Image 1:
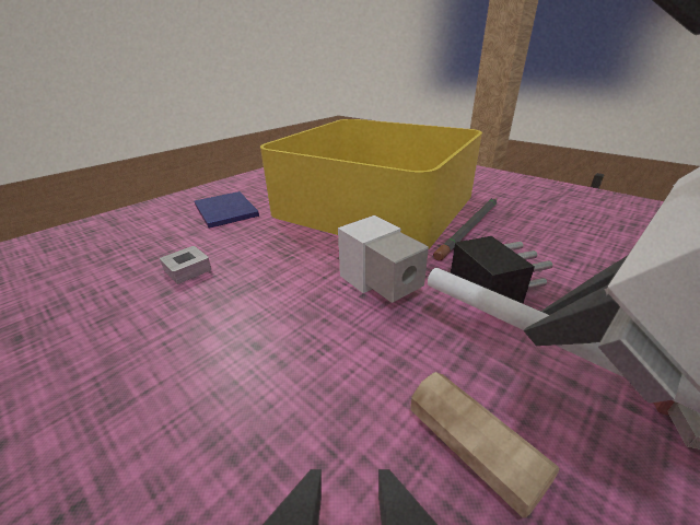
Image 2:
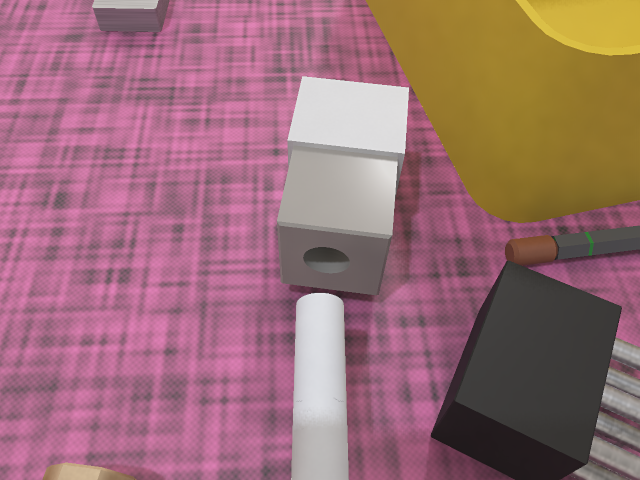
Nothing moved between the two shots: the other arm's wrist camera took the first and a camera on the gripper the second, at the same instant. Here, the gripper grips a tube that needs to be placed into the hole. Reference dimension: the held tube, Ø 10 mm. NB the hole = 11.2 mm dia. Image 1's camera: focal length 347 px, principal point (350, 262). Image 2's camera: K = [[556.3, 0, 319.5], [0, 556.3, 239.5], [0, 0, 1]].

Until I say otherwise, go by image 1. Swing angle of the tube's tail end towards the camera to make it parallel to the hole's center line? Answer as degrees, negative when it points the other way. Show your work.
Leading end at (433, 277)
50 mm back along its center line: (536, 322)
If it were straight, that would be at (527, 332)
The difference has a component of 3.1 px further from the camera
At about 0.72 px/mm, that's 3.1 / 0.72 = 4.3 mm
Its tail end leans asin(4.3 / 50) = 5° that way, so its leading end points nearer to the camera
Final answer: 5

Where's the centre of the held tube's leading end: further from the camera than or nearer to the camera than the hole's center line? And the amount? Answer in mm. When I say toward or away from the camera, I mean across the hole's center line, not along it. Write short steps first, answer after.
Image 1: leading end at (433, 277), hole at (409, 274)
Image 2: leading end at (319, 305), hole at (326, 260)
Let g be the gap along the axis, d the offset away from image 1's camera, and s the offset downward in image 1
s ≈ -5.5 mm
In image 1 it looks 10.5 mm out along the axis: 0.83 g + 0.56 d + 0.01 s = 10.5
In image 2 it looks 0.0 mm across the axis (right is positive): 0.78 d - 0.63 s = 0.0
Solving: g = 15.7 mm, d = -4.4 mm
Final answer: 4.4 mm nearer

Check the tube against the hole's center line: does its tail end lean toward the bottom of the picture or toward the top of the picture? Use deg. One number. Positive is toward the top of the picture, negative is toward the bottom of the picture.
6
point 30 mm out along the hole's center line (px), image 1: (453, 302)
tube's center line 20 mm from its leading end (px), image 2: (319, 398)
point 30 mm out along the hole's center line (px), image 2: (308, 382)
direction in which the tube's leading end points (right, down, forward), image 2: [0.00, -0.81, 0.59]
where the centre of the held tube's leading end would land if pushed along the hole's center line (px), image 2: (329, 244)
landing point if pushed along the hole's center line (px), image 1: (410, 263)
